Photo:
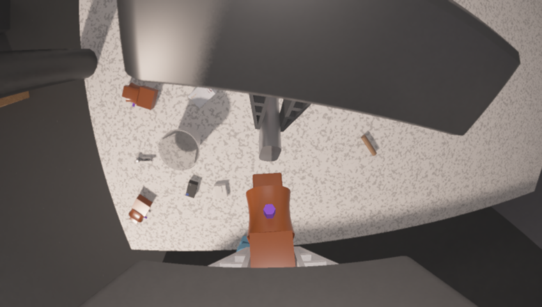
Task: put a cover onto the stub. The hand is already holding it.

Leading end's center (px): (267, 181)
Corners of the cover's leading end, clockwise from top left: (252, 173), (281, 172), (280, 187), (254, 189)
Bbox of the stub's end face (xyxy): [258, 145, 281, 161]
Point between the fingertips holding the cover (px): (273, 260)
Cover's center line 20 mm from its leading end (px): (269, 215)
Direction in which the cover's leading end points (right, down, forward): [-0.06, -0.85, 0.52]
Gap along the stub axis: 14.2 mm
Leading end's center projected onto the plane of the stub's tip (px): (267, 159)
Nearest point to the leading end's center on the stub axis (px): (270, 176)
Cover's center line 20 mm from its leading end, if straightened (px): (267, 215)
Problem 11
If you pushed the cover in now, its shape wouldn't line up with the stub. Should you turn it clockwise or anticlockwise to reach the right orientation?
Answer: Turn it clockwise.
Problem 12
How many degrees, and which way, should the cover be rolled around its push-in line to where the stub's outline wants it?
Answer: 12° clockwise.
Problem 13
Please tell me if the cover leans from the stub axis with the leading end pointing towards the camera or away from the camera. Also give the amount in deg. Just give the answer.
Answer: 1° towards
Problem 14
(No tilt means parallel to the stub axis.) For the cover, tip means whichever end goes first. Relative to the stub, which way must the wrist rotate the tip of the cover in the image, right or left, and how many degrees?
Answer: Right, 3 degrees
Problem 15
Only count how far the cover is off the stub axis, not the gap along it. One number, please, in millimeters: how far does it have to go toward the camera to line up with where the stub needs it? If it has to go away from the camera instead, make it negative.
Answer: +5.8 mm
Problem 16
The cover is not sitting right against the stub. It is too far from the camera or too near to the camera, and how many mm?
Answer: Too far from the camera, by 5.8 mm.
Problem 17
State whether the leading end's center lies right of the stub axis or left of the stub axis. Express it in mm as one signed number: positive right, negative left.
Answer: -1.7
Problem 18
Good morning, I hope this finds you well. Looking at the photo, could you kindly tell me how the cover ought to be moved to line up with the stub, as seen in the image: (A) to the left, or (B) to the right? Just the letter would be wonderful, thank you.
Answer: B
